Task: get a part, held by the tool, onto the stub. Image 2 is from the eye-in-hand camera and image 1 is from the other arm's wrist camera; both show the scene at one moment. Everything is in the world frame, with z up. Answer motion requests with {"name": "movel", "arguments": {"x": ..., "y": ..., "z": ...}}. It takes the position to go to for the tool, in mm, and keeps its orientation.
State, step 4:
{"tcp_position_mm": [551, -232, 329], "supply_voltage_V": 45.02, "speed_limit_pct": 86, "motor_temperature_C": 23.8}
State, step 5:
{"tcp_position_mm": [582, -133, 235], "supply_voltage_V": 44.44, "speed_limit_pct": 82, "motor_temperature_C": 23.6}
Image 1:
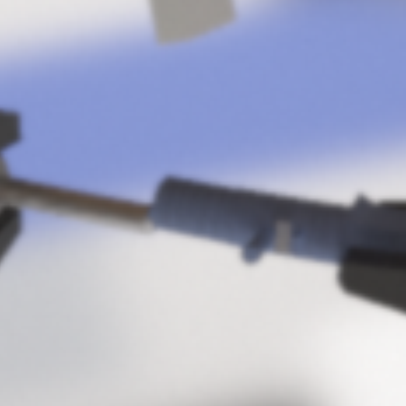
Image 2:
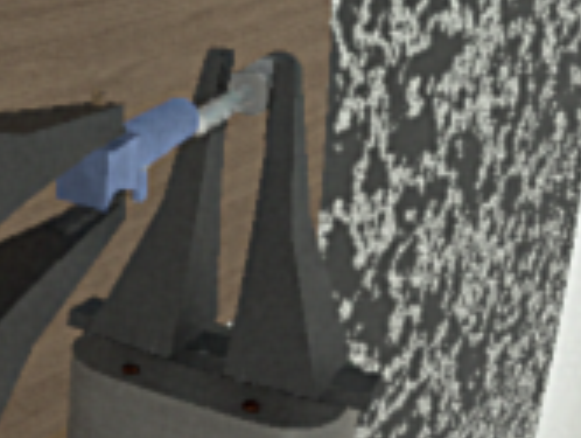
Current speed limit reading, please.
82%

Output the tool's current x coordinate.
582 mm
